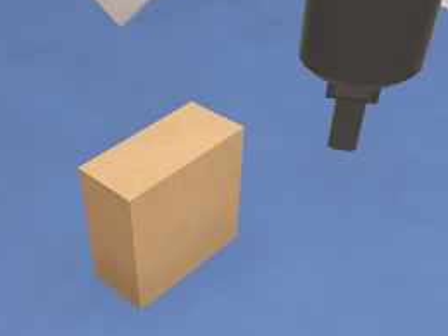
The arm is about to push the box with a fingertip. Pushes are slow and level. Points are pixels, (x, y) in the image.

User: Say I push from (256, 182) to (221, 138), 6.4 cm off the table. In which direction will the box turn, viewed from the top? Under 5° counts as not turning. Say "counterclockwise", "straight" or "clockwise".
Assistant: counterclockwise
